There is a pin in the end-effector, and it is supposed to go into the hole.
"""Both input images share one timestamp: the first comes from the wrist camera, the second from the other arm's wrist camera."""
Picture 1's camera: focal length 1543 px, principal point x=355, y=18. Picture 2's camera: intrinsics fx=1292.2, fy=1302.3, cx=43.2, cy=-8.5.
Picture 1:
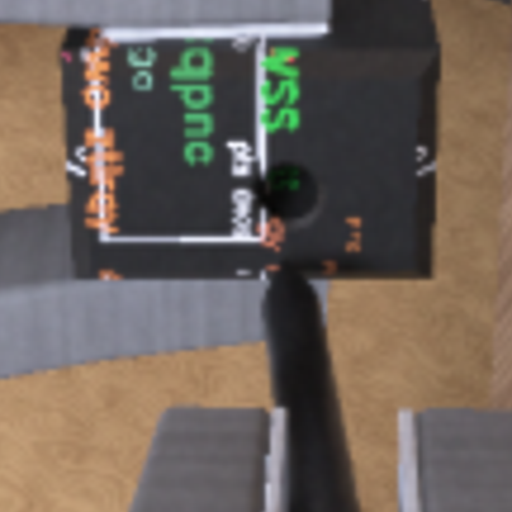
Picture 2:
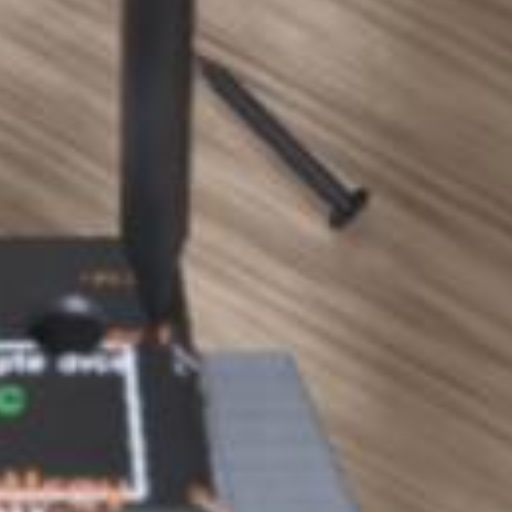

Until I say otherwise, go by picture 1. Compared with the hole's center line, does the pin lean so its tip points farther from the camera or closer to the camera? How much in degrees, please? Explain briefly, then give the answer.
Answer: If it were straight, the pin would be seen about 30° from end-on
It's seen about 30° from end-on
Its rear end leans 30 - 30 = 0°
Answer: 0 deg
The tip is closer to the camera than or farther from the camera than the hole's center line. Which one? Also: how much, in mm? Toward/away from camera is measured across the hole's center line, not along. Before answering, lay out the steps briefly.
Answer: Picture 1: tip at x=284, y=261, hole at x=287, y=196
Picture 2: tip at x=152, y=323, hole at x=68, y=326
Let g be the gap along the axis, d the offset away from picture 1's camera, and s the offset to the right in picture 1
s ≈ -0.1 mm
In picture 1 it looks 6.5 mm out along the axis: 0.46 g + 0.89 d = 6.5
In picture 2 it looks 0.3 mm out along the axis: 0.78 g + 0.63 s = 0.3
Solving: g = 0.5 mm, d = 7.1 mm
Answer: 7.1 mm farther
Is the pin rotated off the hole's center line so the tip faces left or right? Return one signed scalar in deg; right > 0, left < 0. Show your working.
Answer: Tip at x=284, y=261
30 mm back along its center line: x=312, y=440
If it were straight, that would be at x=278, y=445
The difference has a component of 33.2 px right
At about 12.09 px/mm, that's 33.2 / 12.09 = 2.7 mm
Its rear end leans asin(2.7 / 30) = 5° that way, so its tip points left
Answer: -5
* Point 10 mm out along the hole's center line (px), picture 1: x=286, y=246
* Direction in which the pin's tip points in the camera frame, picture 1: [-0.12, -0.35, 0.93]
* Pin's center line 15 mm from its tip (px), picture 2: x=155, y=162
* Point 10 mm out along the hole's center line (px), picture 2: x=69, y=227
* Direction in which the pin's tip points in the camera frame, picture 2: [0.01, 0.94, 0.33]
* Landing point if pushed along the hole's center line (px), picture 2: x=152, y=329
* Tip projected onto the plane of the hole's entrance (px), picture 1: x=284, y=258
